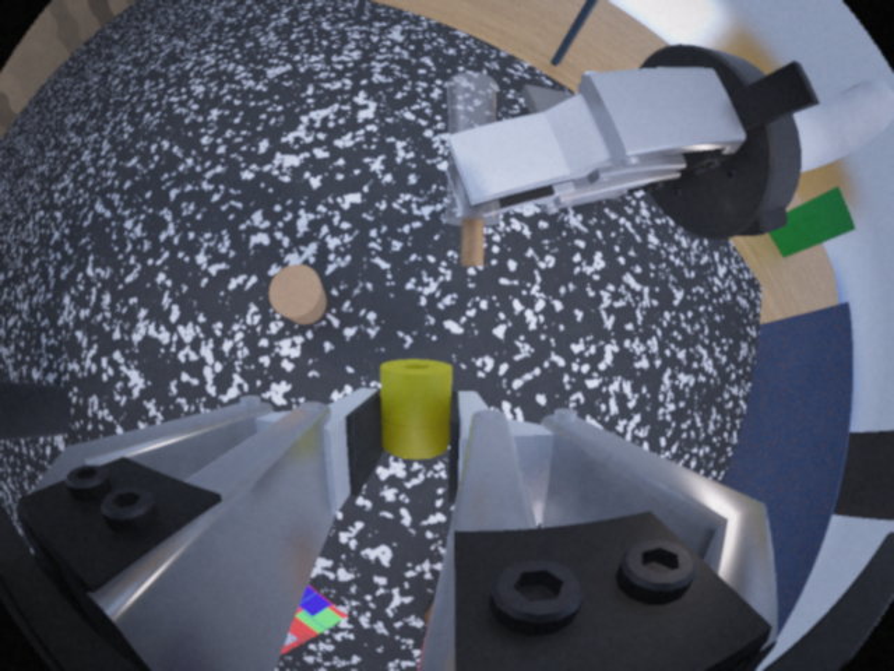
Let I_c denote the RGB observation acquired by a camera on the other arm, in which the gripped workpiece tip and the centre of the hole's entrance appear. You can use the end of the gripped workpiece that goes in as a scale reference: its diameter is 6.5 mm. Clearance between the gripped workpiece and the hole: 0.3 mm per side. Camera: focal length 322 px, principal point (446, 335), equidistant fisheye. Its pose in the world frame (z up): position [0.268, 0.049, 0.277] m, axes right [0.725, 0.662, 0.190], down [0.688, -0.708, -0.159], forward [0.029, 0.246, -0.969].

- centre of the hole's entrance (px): (416, 366)
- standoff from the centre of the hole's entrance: 29.1 mm
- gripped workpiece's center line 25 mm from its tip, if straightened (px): (474, 185)

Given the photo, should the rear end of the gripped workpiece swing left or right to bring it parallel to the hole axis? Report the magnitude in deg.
1° right
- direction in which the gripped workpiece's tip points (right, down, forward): [-0.01, 0.99, 0.15]

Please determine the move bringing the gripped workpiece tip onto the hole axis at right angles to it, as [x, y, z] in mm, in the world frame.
[-11.0, -11.7, 2.9]
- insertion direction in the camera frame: [-0.03, 0.99, 0.12]

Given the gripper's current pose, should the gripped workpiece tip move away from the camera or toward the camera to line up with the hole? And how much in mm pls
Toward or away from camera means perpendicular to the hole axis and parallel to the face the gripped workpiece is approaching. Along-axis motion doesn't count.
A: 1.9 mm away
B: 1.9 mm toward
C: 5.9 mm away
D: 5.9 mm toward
D

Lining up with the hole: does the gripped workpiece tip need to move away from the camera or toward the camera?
toward

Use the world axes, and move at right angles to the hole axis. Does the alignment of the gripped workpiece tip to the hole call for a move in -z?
no
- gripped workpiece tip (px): (472, 265)

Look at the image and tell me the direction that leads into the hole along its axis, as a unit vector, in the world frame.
[0.66, -0.70, -0.28]
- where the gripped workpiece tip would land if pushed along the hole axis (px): (468, 363)
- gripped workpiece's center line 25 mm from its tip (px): (472, 184)
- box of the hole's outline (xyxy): [403, 363, 428, 369]

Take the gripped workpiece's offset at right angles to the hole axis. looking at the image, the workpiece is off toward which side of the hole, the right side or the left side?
the right side
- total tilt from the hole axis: 3°
